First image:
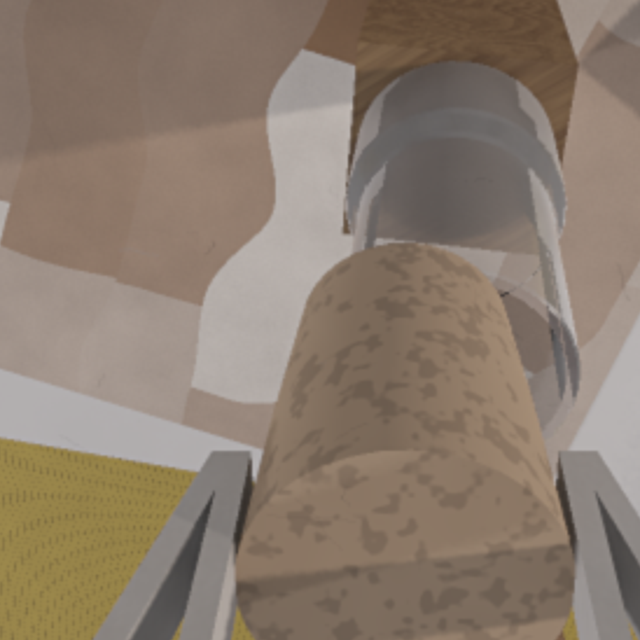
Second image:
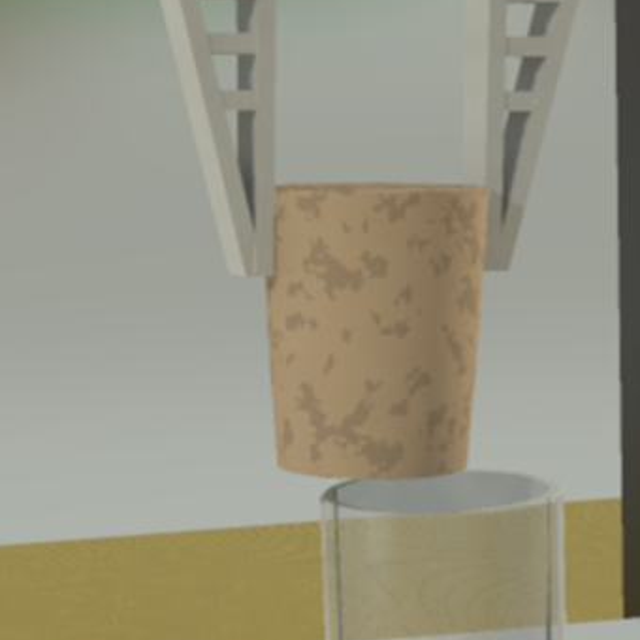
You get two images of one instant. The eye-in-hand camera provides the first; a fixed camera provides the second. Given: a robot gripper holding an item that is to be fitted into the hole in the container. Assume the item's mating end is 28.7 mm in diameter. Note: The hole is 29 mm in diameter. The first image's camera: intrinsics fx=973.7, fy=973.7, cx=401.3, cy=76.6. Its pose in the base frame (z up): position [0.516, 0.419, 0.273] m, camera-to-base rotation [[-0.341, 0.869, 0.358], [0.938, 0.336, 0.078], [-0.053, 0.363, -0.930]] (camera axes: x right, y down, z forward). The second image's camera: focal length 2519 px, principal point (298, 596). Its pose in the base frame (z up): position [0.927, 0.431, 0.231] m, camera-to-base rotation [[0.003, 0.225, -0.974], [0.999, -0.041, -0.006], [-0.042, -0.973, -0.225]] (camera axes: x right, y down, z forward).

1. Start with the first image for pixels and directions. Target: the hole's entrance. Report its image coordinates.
(454, 376)
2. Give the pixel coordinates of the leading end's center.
(404, 333)
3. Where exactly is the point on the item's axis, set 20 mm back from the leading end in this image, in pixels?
(404, 446)
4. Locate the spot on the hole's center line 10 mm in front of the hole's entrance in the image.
(454, 429)
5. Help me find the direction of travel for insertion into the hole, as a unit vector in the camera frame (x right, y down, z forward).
[0.05, -0.36, 0.93]
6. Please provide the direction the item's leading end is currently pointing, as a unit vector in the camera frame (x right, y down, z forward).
[0.00, -0.35, 0.94]
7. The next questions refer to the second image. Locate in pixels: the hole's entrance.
(440, 490)
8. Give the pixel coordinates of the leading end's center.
(371, 465)
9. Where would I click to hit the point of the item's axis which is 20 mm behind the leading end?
(373, 318)
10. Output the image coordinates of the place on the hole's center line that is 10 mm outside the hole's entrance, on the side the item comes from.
(438, 417)
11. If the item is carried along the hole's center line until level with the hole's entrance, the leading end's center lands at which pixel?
(372, 485)
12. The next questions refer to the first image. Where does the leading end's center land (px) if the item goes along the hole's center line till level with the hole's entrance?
(405, 319)
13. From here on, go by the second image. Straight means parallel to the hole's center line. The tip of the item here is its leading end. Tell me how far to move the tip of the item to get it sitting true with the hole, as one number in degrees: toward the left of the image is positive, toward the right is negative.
-3°
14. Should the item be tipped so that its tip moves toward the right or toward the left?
Its tip should move toward the right.
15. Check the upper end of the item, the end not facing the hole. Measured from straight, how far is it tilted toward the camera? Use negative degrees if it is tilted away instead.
-2°
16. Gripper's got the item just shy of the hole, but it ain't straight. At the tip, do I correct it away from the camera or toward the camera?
Away
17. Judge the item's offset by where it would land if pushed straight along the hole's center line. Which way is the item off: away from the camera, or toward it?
away
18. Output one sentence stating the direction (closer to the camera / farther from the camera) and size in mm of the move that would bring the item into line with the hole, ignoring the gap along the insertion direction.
Move it 5 mm closer to the camera.
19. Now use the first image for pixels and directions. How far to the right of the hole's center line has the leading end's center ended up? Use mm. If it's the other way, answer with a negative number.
-7
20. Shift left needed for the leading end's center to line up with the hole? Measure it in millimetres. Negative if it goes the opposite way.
-7
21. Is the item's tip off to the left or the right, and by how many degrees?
The left, 3°
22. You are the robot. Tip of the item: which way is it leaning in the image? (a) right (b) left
b
